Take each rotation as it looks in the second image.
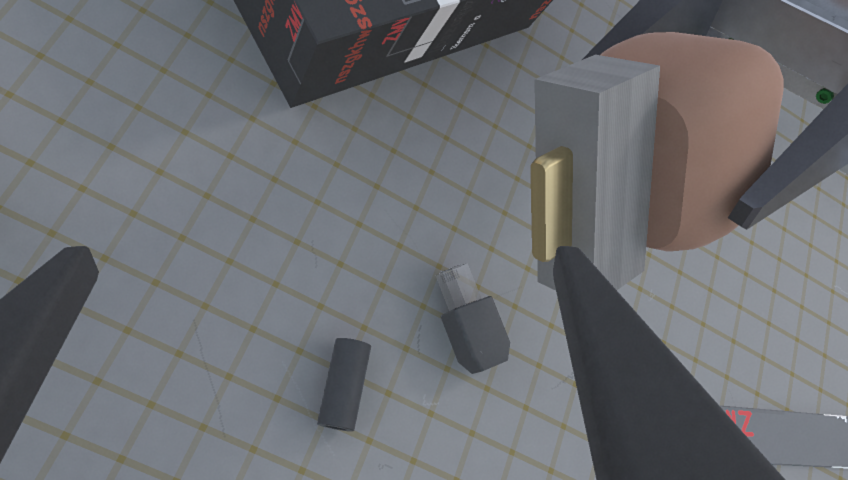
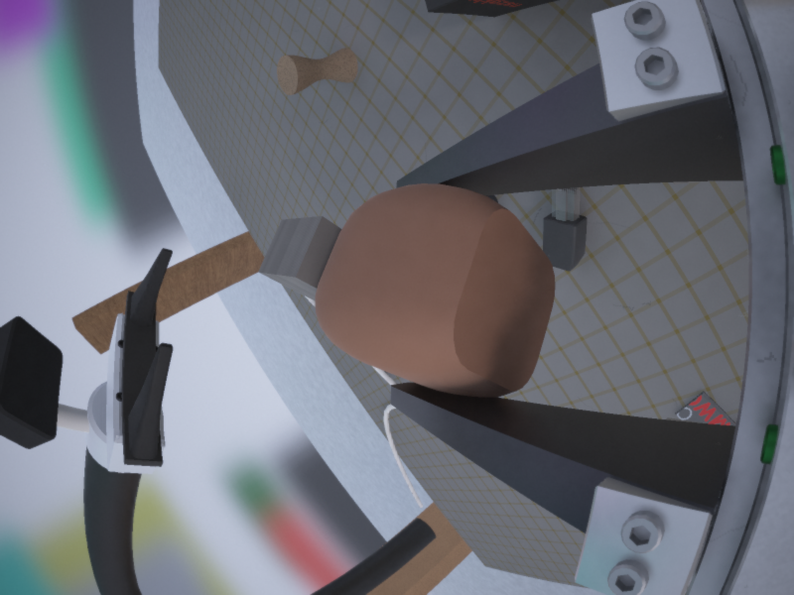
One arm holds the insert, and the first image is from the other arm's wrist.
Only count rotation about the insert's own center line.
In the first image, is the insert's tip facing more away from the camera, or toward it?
Toward
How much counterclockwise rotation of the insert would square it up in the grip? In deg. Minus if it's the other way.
21.8
